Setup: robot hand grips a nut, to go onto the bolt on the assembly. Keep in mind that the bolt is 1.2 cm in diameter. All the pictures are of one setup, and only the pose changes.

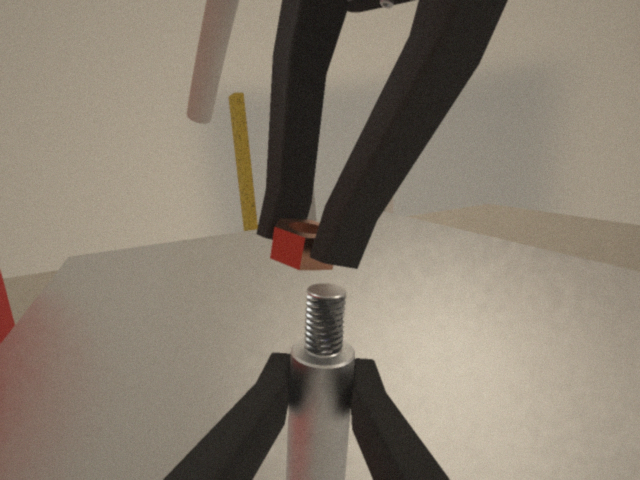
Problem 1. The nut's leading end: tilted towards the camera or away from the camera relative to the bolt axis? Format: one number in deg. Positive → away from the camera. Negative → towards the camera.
2.9
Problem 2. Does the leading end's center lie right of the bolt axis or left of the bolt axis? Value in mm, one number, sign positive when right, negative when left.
-8
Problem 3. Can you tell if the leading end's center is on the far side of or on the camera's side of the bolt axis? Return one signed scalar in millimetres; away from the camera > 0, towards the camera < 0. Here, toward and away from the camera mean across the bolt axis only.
12
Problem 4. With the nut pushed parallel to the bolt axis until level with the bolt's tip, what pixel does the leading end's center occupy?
[302, 275]
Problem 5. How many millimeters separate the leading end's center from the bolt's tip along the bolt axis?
5 mm

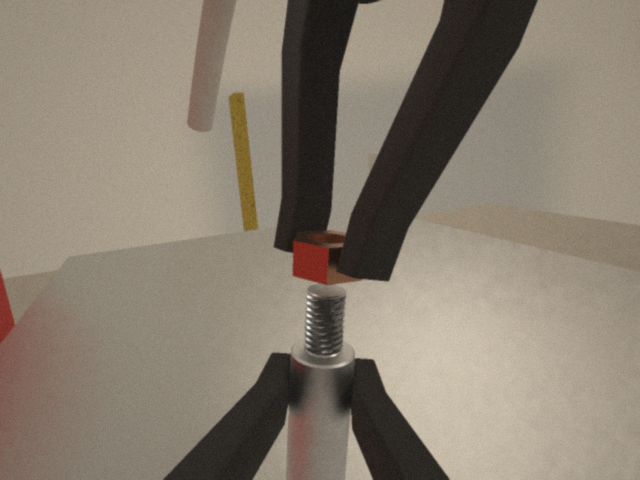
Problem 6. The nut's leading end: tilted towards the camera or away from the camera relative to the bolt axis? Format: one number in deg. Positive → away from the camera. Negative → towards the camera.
0.0
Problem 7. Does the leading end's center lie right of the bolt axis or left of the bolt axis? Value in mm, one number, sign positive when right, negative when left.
0
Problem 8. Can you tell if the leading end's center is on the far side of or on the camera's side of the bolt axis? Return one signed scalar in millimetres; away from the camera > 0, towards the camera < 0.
0
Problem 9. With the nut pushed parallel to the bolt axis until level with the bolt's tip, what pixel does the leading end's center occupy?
[326, 289]
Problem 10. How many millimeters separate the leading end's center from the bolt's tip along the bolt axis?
5 mm

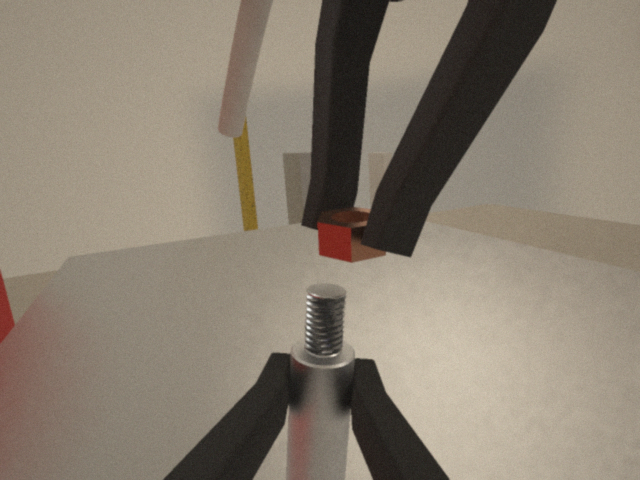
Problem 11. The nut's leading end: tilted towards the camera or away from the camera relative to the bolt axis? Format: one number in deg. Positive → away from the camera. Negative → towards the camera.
6.2
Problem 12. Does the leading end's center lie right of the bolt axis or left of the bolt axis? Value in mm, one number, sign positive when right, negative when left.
7
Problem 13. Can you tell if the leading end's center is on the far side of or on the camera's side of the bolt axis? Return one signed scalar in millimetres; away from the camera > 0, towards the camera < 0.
7
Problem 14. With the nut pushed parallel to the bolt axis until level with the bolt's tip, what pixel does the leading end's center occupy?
[350, 283]
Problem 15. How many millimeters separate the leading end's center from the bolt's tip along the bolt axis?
11 mm

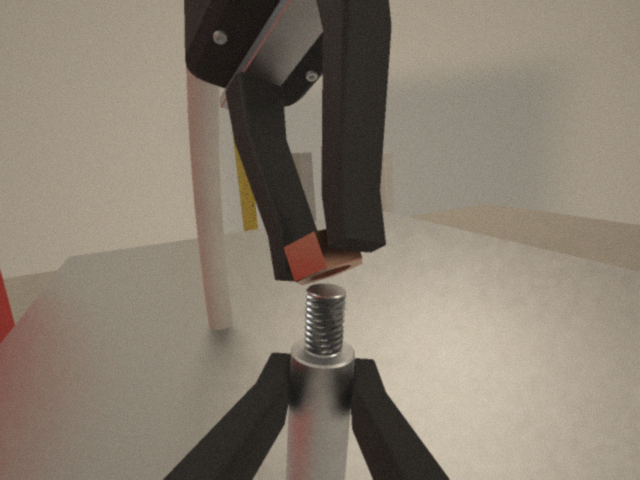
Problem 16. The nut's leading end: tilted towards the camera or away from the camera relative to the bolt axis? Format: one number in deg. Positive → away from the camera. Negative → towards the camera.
-26.2
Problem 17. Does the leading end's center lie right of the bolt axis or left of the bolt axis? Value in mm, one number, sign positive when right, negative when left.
1
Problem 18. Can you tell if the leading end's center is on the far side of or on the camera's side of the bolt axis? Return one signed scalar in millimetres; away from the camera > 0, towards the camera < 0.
-2
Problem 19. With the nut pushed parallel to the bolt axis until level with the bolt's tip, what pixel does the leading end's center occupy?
[329, 292]
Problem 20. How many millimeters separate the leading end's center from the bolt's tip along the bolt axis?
6 mm

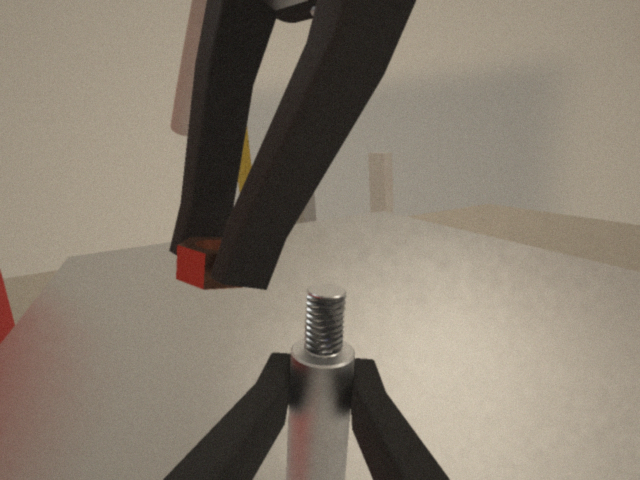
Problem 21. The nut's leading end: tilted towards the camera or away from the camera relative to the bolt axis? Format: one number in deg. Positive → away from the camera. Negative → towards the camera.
-1.1
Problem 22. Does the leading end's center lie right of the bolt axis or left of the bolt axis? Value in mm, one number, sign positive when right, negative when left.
-32
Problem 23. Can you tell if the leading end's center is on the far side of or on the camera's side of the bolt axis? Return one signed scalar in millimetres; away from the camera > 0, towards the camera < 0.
6
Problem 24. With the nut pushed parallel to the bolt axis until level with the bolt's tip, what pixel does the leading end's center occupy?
[215, 281]
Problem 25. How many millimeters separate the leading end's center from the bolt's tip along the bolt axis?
1 mm

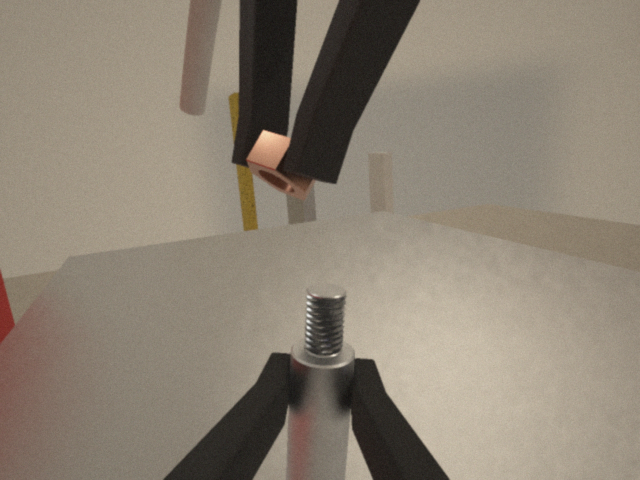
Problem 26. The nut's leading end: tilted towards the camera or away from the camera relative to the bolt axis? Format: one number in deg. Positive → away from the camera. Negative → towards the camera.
-21.7
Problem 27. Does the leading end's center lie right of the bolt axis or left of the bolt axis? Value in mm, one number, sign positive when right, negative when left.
-16
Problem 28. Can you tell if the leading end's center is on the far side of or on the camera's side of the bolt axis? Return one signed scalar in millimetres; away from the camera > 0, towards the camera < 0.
11
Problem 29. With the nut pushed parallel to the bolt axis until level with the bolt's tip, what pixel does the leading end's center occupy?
[273, 275]
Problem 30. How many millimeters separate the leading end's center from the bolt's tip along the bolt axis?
29 mm

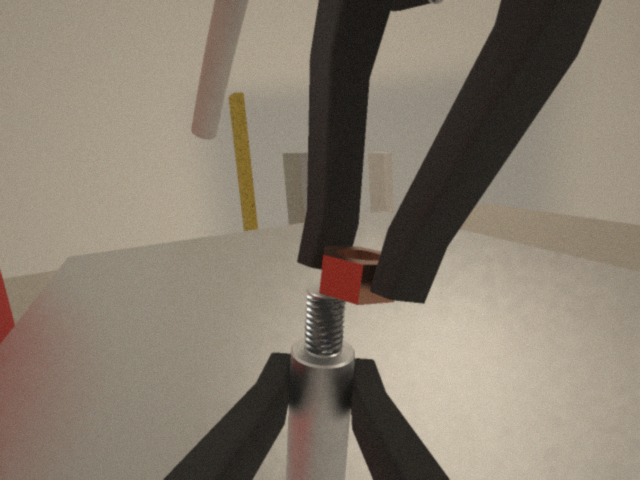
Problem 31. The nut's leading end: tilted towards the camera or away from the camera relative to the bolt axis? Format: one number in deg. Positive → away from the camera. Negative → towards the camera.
-3.1
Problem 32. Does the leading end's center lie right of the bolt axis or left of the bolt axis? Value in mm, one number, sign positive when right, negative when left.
8
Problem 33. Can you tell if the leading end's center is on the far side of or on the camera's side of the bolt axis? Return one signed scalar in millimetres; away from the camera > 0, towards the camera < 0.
-9
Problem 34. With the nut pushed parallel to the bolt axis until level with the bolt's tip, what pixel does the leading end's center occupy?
[354, 302]
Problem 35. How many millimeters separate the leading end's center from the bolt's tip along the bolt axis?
3 mm

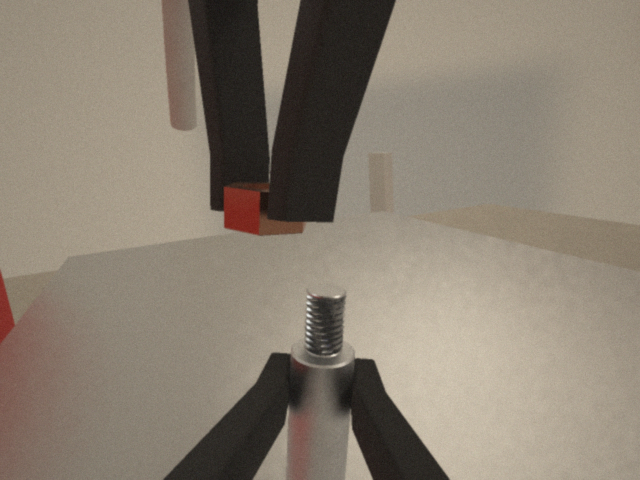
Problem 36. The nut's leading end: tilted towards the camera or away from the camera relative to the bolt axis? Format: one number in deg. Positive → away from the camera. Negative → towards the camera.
0.0
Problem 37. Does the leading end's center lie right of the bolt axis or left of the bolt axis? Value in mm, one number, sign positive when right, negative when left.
-17
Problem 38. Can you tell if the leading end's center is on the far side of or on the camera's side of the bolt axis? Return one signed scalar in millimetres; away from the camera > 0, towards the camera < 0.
-9
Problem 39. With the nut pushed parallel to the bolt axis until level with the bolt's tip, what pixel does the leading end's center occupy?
[265, 299]
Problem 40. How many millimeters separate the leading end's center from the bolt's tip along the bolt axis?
20 mm
